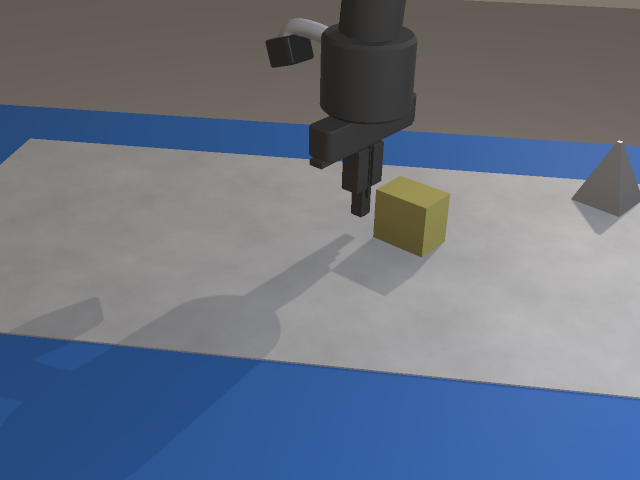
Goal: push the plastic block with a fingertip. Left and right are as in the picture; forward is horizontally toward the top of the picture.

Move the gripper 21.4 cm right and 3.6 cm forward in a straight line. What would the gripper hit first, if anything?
The plastic block
